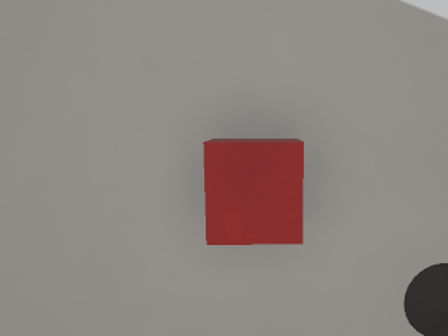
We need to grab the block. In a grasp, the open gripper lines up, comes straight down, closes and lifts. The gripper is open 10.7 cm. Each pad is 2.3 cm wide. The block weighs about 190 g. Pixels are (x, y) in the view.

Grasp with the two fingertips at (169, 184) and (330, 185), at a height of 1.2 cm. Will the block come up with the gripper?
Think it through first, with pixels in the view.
Way in: clear.
The fingers overlap it by 5.0 cm from their tips.
Width at the pads: 5.6 cm
Once gripped, the pads press on it head-on.
Weight: about 190 g
Center of mass: (254, 187), 0.1 cm horizontally from the middle of where it's gripped
The pads can hold that.
Answer: Yes.
